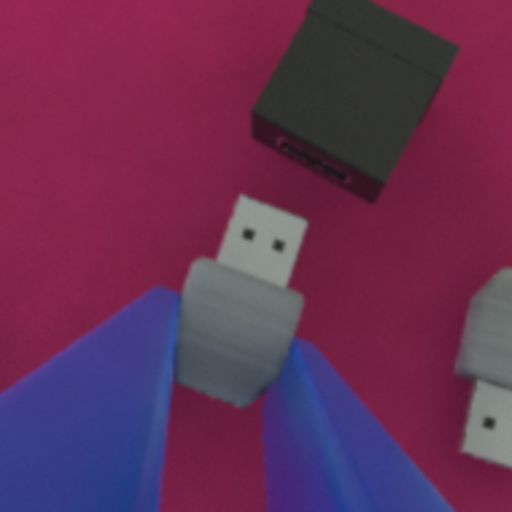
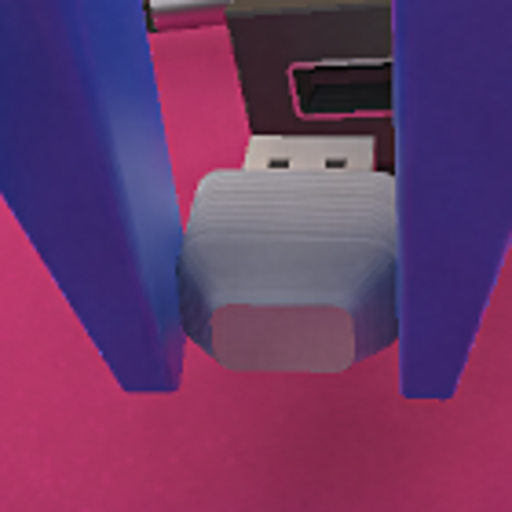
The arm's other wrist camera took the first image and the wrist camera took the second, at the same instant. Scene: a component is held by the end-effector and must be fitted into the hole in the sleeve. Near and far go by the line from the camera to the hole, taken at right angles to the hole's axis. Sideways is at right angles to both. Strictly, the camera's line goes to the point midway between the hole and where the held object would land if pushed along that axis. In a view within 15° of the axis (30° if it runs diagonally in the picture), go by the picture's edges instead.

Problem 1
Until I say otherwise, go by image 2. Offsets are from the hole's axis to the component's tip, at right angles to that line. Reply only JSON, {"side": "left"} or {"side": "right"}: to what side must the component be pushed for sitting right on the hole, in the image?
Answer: {"side": "right"}
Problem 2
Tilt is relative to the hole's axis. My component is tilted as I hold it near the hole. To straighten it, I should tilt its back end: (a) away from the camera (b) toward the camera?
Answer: a
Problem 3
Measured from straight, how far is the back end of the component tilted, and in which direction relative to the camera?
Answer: 6°, toward the camera
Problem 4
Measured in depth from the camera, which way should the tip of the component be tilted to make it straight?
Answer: Toward the camera
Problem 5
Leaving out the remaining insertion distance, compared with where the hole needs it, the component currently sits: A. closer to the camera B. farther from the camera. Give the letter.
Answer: B
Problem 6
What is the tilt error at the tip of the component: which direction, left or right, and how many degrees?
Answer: Left, 8°
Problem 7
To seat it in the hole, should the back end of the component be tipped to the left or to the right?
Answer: left
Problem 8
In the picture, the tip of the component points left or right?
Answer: left
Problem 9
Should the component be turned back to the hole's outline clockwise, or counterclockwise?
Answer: counterclockwise
